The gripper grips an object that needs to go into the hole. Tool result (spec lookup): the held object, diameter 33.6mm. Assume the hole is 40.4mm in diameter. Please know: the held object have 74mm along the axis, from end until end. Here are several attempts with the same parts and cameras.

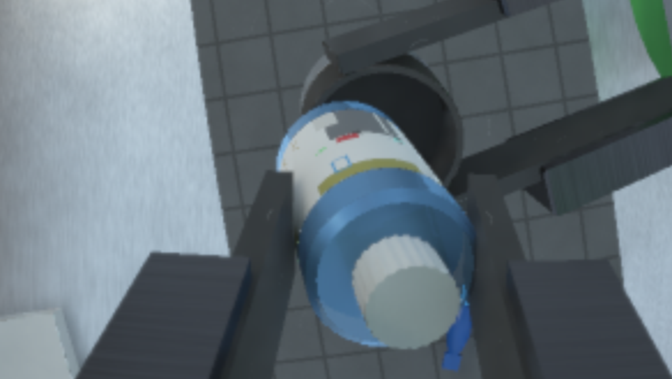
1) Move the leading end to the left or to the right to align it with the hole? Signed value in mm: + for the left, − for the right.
-11.8

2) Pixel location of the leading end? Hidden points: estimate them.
(341, 162)

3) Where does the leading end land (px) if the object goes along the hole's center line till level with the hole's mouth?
(339, 150)

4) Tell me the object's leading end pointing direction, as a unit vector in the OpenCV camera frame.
[-0.21, -0.22, 0.95]

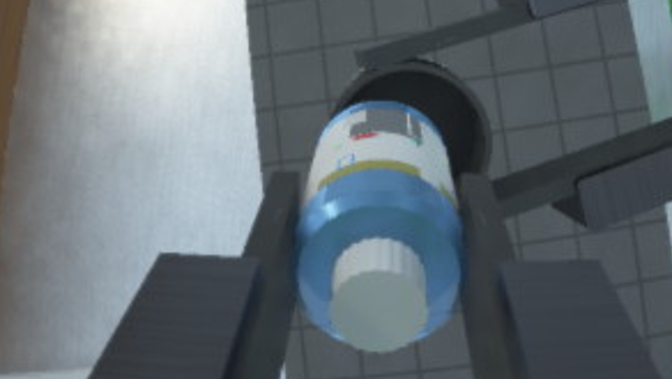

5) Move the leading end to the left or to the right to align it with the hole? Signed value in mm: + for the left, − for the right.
-7.4

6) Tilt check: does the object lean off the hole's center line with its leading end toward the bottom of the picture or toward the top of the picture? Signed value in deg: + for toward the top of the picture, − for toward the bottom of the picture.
9

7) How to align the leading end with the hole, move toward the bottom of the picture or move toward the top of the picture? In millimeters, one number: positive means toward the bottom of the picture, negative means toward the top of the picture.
-3.0

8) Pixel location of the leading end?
(380, 160)

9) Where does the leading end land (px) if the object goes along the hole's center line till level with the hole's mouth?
(380, 157)

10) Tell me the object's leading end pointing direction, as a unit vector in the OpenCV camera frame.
[0.01, -0.23, 0.97]

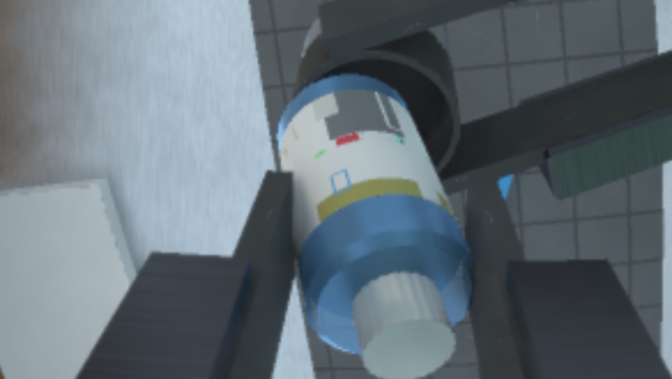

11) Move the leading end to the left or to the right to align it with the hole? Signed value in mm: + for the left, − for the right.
-7.8

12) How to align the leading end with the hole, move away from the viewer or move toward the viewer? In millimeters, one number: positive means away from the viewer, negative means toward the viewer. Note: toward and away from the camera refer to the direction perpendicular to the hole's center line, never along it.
1.2

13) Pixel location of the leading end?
(343, 129)

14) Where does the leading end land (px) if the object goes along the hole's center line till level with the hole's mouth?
(344, 123)

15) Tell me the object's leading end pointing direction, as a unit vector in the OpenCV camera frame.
[-0.19, -0.46, 0.87]
